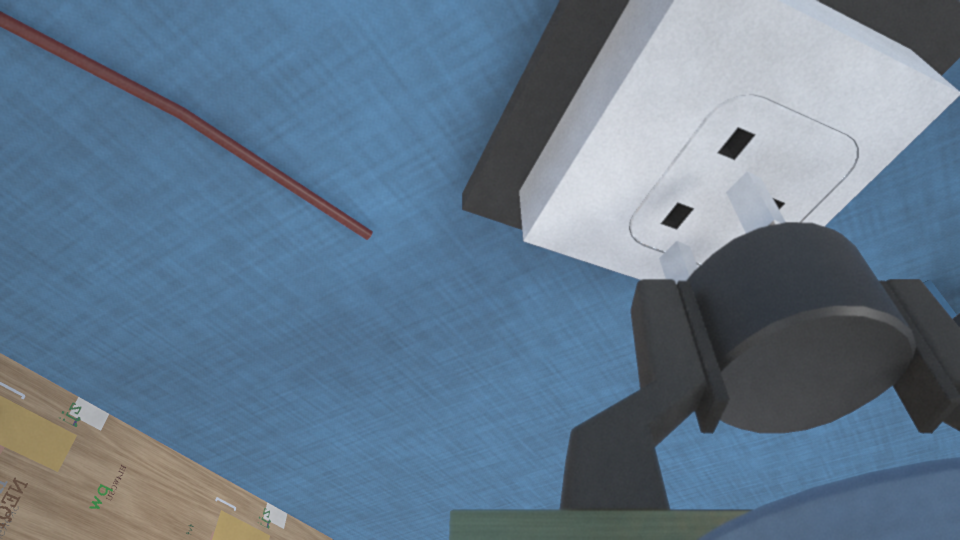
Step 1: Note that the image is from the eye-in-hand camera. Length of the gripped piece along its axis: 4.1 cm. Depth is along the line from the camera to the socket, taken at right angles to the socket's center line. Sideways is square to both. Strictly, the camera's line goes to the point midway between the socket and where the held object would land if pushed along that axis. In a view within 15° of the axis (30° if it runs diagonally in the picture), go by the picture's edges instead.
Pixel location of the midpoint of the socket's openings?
[738, 194]
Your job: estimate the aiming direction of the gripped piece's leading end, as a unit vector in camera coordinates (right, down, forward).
[-0.01, -0.69, 0.73]
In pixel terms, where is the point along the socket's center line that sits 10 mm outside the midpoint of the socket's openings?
[752, 221]
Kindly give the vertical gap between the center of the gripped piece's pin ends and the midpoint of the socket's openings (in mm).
8.7
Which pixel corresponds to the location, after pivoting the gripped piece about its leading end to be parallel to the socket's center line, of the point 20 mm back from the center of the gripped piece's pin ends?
[766, 297]
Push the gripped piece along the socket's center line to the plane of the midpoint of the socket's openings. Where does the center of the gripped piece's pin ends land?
[726, 211]
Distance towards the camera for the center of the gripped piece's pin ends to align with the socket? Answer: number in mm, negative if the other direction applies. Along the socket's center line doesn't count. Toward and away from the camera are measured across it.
3.3
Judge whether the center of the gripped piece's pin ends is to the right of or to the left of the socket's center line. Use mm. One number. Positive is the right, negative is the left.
-3.9
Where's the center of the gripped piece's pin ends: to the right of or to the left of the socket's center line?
Left
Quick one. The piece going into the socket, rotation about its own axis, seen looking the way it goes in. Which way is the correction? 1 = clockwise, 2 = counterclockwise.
2
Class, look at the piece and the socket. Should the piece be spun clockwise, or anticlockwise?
anticlockwise
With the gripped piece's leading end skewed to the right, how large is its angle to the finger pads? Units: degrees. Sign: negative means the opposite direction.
-0.3
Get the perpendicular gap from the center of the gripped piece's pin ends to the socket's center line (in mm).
5.1
